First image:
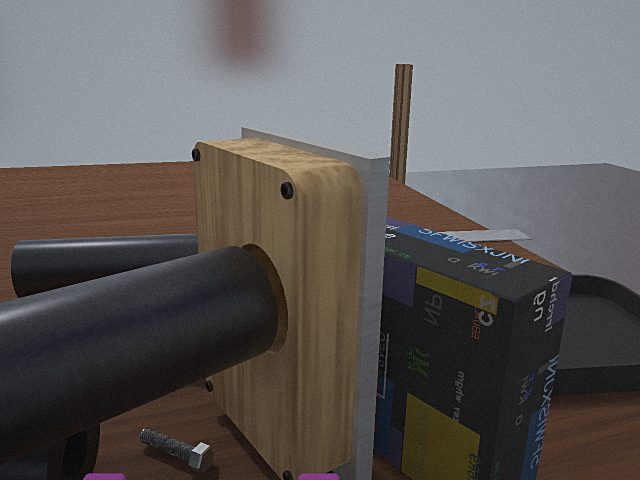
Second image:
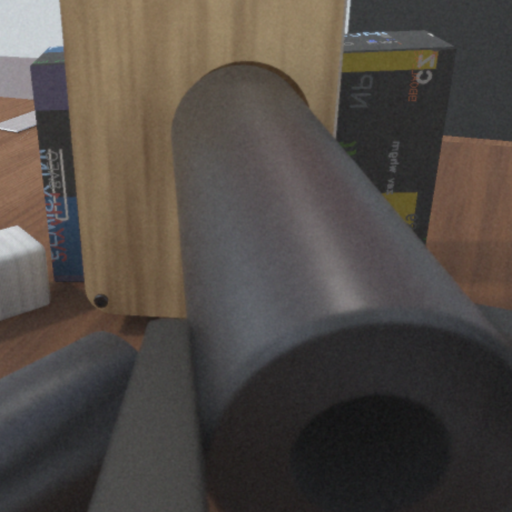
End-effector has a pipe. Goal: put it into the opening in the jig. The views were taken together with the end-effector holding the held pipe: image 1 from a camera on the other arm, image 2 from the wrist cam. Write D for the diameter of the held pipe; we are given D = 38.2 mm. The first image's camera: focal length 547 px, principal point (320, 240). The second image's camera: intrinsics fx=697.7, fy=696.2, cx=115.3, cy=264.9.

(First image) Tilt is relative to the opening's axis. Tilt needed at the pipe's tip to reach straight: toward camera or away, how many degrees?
Toward, 9°
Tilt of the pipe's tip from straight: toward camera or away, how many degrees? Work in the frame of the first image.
Away, 9°
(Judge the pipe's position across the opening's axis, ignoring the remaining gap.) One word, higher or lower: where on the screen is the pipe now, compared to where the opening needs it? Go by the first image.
higher
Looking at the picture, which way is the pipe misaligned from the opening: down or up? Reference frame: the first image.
Up
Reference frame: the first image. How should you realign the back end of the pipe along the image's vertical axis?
Tilt it up
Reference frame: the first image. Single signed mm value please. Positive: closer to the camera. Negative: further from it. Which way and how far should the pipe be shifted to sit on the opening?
1
